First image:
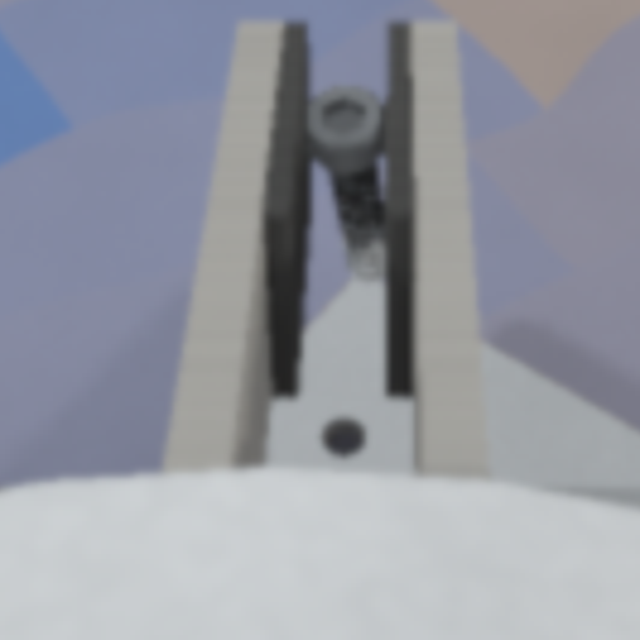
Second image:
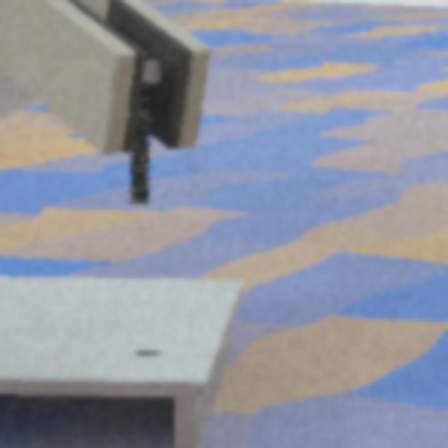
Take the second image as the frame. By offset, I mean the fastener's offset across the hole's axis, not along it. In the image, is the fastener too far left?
Yes
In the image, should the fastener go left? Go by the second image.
No
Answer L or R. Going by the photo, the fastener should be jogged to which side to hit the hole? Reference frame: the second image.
R
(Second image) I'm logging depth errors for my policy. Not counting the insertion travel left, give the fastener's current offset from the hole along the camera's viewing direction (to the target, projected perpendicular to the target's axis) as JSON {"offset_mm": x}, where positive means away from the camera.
{"offset_mm": -4}
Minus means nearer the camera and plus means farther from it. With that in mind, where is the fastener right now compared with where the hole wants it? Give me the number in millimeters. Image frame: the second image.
-4 mm
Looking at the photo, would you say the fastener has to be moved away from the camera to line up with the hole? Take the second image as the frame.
Yes
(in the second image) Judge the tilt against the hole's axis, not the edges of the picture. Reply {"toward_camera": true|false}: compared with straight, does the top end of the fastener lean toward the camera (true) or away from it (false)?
{"toward_camera": false}
